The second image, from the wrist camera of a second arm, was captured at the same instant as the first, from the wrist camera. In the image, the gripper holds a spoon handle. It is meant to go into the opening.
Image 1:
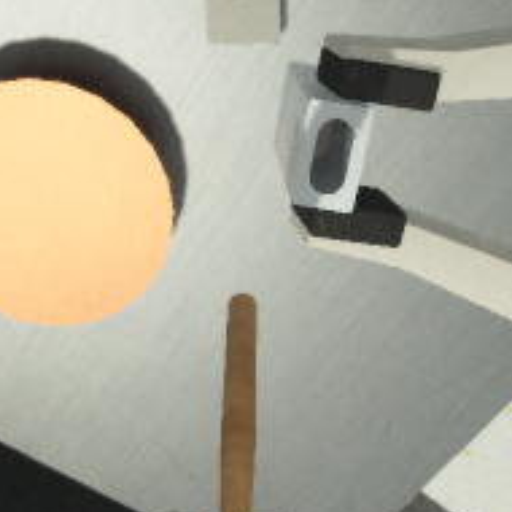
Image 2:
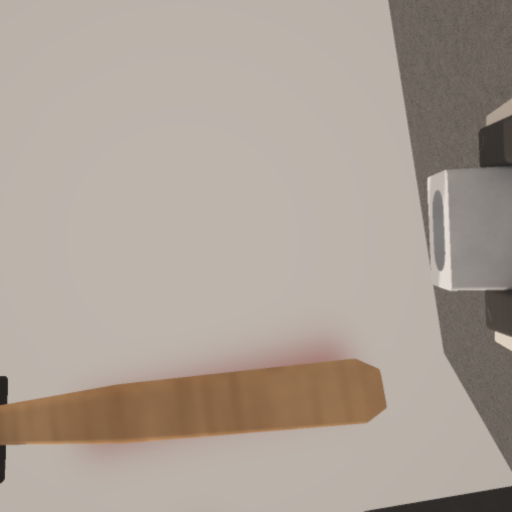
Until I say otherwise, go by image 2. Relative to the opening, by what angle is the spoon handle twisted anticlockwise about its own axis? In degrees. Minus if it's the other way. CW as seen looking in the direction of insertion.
8
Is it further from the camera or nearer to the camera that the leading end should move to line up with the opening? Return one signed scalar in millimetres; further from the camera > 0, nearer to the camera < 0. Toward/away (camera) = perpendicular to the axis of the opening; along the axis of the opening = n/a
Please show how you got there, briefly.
Leading end at (382, 388), opening at (438, 230)
Gap along the axis ≈ 7.8 mm
Pushed straight in, it lands at (427, 389)
Its miss has a component of 23.1 px further from the camera
Scale that way ≈ 1.44 px/mm
Offset = 23.1 / 1.44 = 16.0 mm
Answer: -16.0
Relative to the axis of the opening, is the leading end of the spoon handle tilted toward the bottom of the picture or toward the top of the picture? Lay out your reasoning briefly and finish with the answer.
Leading end at (382, 388)
50 mm back along its center line: (132, 412)
If it were straight, that would be at (128, 384)
The difference has a component of 29.6 px toward the bottom of the picture
At about 4.97 px/mm, that's 29.6 / 4.97 = 6.0 mm
Its back end leans asin(6.0 / 50) = 7° that way, so its leading end points toward the top of the picture
Answer: up
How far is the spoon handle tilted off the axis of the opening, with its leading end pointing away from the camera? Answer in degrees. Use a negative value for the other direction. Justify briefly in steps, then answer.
Leading end at (382, 388)
50 mm back along its center line: (132, 412)
If it were straight, that would be at (128, 384)
The difference has a component of 3.3 px further from the camera
At about 1.6 px/mm, that's 3.3 / 1.6 = 2.1 mm
Its back end leans asin(2.1 / 50) = 2° that way, so its leading end points nearer to the camera
Answer: -2
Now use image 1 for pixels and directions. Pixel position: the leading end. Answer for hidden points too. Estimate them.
(241, 314)
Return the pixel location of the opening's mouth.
(331, 157)
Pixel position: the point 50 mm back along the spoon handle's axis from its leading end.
(237, 447)
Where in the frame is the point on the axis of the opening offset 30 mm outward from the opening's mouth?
(349, 191)
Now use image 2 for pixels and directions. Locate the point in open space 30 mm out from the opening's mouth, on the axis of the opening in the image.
(254, 237)
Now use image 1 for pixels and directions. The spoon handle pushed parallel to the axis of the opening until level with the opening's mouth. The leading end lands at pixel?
(240, 302)
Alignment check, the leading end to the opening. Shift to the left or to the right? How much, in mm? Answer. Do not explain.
right, 16.2 mm
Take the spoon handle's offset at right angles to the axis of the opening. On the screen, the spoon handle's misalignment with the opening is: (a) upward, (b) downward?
(b) downward
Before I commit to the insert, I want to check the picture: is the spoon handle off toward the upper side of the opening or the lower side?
It's off toward the lower side in the picture.
